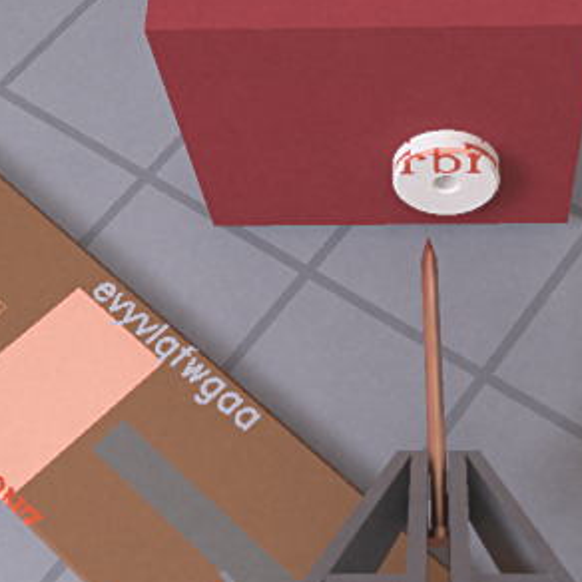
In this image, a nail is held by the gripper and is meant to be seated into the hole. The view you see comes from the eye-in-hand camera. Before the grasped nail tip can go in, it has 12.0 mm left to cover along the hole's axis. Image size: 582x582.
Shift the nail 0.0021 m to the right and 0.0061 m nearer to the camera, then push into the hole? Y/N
No. That move goes the wrong way. Swing the nail's rear end 2° to the left and 4° nearer to the camera, pivoting on its leading end. Move the nail 0.0021 m to the right and 0.0061 m further from the camera. Then push it straight in.

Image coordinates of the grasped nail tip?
[428, 238]

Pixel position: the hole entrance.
[446, 184]

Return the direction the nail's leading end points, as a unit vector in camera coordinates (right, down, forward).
[-0.04, -0.95, 0.32]

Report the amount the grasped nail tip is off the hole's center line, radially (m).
0.0065
